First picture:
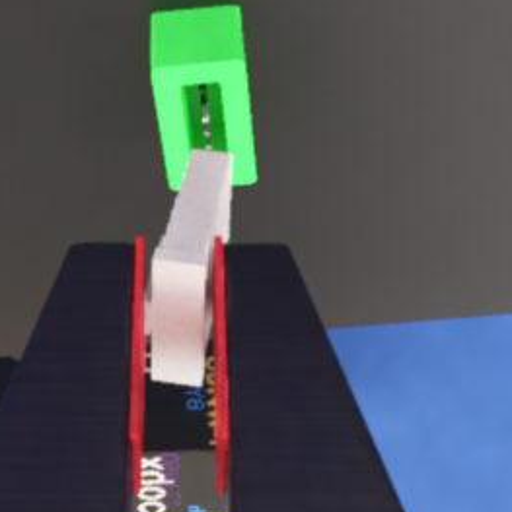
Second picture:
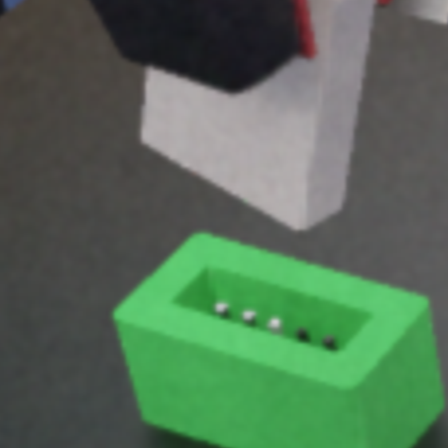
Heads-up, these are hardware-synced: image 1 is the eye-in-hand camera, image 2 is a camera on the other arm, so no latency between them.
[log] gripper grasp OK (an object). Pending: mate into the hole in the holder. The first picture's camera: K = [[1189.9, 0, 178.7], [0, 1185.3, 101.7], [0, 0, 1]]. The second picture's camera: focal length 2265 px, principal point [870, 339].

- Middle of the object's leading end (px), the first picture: [209, 202]
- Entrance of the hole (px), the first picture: [205, 128]
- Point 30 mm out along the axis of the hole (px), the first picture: [216, 312]
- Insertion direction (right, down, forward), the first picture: [-0.02, -0.67, 0.74]
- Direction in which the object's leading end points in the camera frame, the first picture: [0.18, -0.52, 0.84]
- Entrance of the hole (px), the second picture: [271, 308]
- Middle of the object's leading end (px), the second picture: [241, 176]
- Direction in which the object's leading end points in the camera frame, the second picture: [-0.26, 0.78, 0.57]
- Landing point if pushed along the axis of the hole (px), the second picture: [270, 307]
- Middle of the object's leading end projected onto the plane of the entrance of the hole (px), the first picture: [205, 128]
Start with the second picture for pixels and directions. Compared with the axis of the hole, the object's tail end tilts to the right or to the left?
Right
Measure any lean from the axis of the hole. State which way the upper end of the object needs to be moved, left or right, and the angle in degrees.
Left, 15.6 degrees
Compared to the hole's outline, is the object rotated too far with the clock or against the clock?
with
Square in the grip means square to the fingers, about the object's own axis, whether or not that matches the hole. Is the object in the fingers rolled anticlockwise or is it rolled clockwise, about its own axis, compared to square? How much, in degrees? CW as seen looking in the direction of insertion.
Clockwise, 1.1°
